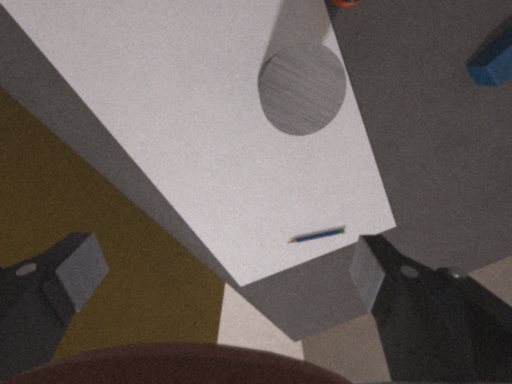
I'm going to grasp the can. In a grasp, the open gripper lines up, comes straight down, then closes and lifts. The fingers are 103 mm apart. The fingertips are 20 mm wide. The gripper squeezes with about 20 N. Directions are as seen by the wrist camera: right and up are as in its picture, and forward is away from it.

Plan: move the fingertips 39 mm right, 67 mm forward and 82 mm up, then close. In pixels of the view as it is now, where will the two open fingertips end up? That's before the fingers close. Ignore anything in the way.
(222, 109) and (368, 111)

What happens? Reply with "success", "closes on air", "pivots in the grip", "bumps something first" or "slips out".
success

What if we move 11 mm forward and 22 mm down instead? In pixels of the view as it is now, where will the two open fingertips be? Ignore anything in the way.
(118, 293) and (343, 294)

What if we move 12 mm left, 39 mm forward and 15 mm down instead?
(126, 261) and (304, 262)

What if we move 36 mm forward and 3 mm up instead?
(145, 231) and (326, 232)
